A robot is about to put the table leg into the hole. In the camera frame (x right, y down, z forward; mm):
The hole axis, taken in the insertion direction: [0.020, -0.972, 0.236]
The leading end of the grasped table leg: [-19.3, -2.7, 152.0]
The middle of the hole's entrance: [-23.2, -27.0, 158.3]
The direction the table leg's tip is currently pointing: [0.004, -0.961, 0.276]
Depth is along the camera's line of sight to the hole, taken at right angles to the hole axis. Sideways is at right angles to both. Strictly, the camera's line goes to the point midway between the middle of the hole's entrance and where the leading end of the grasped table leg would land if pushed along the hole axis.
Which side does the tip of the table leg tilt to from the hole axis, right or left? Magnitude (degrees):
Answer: Left, 1°
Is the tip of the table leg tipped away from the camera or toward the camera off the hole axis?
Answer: Away
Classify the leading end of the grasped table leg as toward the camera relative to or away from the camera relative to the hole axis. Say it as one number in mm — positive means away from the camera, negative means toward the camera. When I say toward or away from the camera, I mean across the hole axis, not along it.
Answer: -1
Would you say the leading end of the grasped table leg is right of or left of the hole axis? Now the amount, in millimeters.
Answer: Right, 4 mm
